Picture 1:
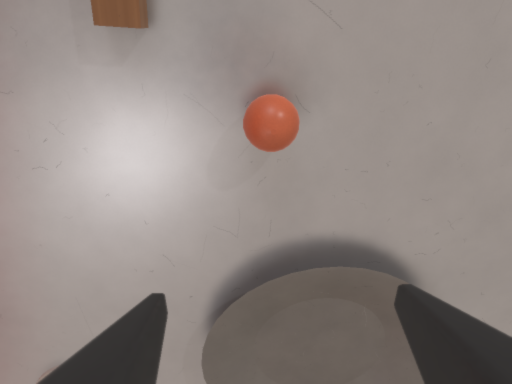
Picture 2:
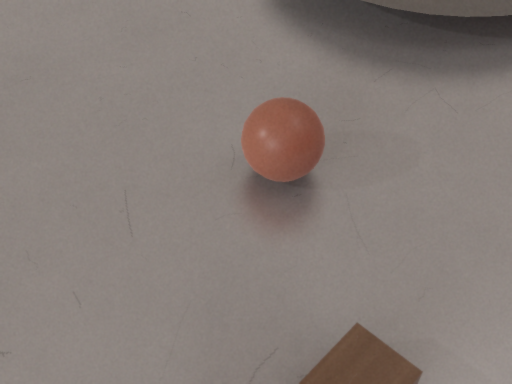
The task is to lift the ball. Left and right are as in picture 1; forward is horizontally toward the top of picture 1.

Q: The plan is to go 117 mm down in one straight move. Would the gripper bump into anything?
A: No
